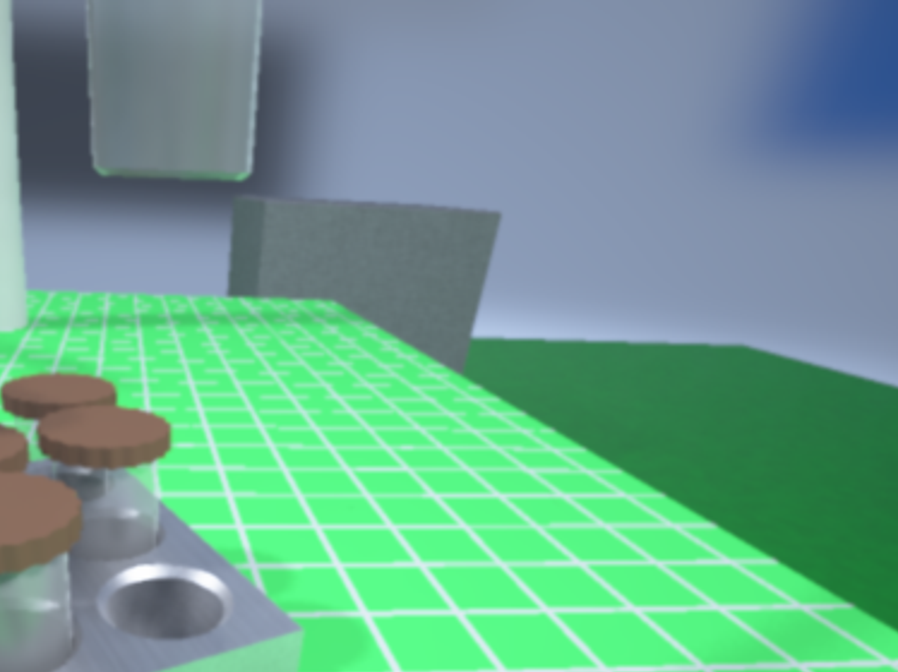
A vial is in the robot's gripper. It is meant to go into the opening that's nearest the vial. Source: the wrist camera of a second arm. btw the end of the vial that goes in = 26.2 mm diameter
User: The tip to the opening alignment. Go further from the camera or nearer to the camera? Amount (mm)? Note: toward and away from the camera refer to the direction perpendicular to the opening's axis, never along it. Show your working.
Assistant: Tip at (172, 176), opening at (165, 599)
Gap along the axis ≈ 81.9 mm
Pushed straight in, it lands at (162, 589)
Its miss has a component of 9.8 px further from the camera
Scale that way ≈ 2.35 px/mm
Offset = 9.8 / 2.35 = 4.2 mm
Answer: 4.2 mm nearer

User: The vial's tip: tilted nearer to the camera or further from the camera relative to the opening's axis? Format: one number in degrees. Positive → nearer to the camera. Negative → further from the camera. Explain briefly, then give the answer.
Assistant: If it were straight, the vial would be seen about 90° from end-on
It's seen about 89° from end-on
Its top leans 90 - 89 = 1° nearer to the camera, so its tip points further from the camera
Answer: -1

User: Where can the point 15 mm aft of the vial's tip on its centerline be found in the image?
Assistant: (173, 64)
